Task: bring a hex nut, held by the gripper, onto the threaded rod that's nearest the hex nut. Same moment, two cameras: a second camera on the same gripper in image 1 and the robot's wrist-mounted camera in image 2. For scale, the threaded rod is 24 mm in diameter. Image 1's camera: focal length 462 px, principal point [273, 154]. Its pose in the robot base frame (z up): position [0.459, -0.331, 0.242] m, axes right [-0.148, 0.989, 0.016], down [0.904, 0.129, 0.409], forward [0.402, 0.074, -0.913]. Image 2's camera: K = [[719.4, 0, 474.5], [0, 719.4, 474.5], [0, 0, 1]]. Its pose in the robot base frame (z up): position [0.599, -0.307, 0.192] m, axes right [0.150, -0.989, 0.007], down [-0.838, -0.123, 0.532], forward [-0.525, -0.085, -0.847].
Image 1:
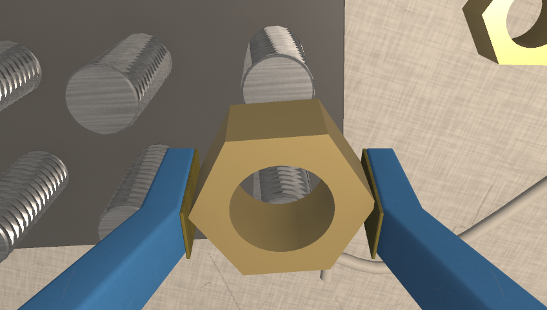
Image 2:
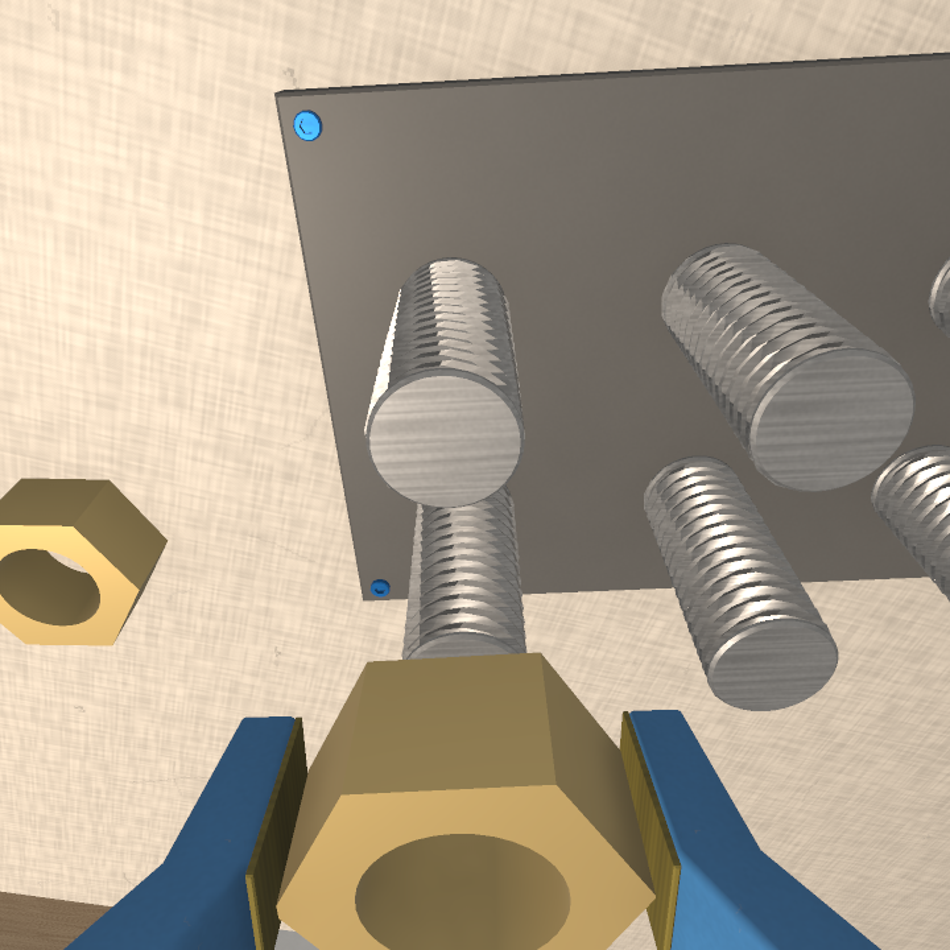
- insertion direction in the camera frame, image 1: [-0.02, -0.41, 0.91]
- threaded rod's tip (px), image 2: [464, 683]
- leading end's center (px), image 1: [279, 166]
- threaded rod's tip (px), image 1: [277, 91]
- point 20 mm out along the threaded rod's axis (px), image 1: [279, 112]
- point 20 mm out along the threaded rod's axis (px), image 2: [464, 781]
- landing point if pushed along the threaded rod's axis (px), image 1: [276, 131]

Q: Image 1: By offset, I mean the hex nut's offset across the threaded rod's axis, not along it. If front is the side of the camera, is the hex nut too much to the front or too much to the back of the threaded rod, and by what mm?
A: Too much to the back, 13.3 mm.

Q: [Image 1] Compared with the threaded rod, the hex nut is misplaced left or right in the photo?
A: Left

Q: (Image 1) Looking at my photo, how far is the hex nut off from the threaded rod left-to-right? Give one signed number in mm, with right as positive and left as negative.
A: -1.2 mm
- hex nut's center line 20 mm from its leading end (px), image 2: [462, 901]
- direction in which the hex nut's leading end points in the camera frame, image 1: [-0.02, -0.49, 0.87]
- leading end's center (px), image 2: [465, 761]
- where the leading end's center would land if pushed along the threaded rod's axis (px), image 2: [465, 628]

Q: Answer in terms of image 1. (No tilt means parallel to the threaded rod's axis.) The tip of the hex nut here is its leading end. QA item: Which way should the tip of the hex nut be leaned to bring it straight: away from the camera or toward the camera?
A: The tip should be leaned 5° away from the camera.
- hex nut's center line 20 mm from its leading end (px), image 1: [282, 210]

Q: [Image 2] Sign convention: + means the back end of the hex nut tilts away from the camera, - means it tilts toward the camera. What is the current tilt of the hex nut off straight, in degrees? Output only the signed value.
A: -5

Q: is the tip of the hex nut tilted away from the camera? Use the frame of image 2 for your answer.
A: yes
